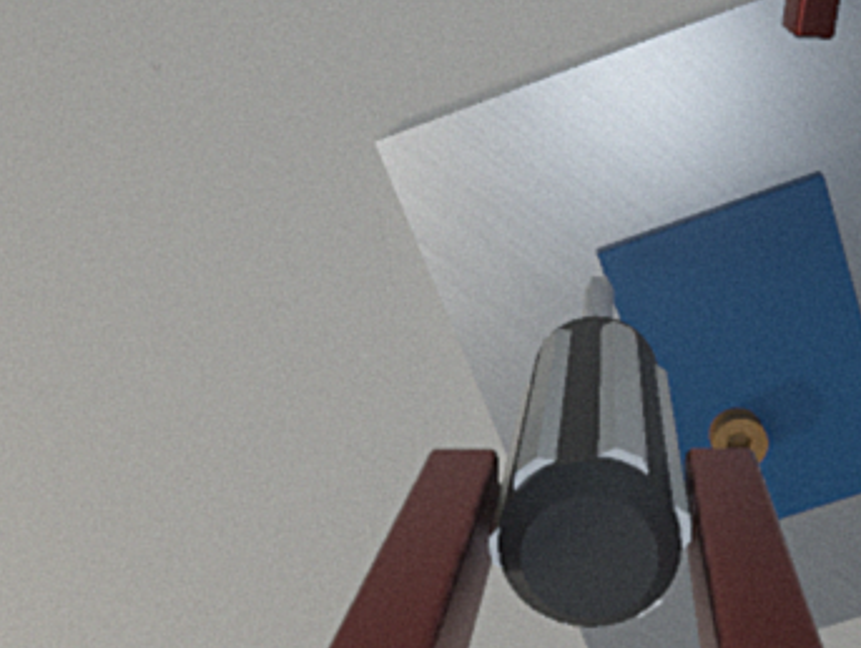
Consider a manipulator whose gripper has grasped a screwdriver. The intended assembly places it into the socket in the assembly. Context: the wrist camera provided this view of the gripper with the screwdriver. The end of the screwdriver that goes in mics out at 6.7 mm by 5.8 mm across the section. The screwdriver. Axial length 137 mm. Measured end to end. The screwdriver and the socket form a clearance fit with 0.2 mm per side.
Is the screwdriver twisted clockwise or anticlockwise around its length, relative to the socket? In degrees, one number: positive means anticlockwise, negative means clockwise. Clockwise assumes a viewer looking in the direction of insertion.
-19

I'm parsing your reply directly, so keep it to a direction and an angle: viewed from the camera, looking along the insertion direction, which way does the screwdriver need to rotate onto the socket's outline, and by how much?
counterclockwise 19°

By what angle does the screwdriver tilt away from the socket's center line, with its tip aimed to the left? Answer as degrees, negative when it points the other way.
0

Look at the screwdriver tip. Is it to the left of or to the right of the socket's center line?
Left

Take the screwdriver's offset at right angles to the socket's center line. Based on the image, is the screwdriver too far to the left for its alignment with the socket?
Yes

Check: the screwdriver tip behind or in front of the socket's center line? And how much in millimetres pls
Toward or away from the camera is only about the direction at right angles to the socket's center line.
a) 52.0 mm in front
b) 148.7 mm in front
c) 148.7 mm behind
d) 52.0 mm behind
a

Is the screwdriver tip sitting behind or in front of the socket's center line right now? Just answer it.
In front
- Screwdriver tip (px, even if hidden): (599, 288)
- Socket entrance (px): (740, 445)
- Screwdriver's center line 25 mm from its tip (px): (598, 315)
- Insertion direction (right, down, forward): [-0.02, -0.38, 0.92]
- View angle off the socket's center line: 23°
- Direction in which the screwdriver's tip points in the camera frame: [-0.01, -0.38, 0.93]
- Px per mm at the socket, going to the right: 3.8
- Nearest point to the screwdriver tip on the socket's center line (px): (747, 467)
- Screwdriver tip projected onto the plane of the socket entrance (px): (599, 274)
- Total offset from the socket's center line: 58.2 mm
